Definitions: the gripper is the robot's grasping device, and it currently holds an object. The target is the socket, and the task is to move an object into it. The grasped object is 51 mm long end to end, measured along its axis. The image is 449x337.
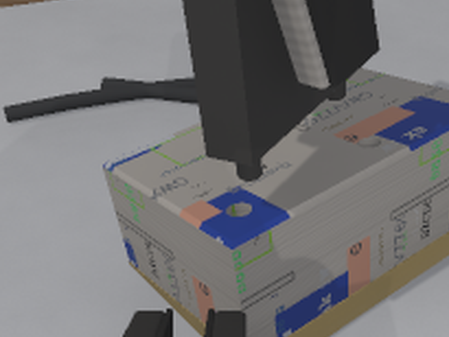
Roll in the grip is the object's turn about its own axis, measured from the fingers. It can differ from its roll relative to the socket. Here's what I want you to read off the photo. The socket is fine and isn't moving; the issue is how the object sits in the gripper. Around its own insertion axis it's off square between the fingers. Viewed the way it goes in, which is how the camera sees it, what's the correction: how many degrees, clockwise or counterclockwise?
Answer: 20 degrees clockwise
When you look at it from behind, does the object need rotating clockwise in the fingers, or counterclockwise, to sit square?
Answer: clockwise
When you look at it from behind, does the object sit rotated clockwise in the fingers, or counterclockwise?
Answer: counterclockwise
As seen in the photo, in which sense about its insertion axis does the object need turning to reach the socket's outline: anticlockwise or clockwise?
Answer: clockwise
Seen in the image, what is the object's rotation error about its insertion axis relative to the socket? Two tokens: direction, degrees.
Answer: anticlockwise 20
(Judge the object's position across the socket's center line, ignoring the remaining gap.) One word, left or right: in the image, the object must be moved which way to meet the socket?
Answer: right
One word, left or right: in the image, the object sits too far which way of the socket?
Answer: left
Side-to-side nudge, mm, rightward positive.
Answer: 1.8 mm
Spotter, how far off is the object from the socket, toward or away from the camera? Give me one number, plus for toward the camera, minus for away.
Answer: -1.6 mm
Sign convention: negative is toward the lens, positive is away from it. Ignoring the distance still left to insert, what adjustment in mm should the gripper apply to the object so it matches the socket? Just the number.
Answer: -1.6
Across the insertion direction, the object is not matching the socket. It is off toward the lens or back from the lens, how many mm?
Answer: Back from the lens, 1.6 mm.
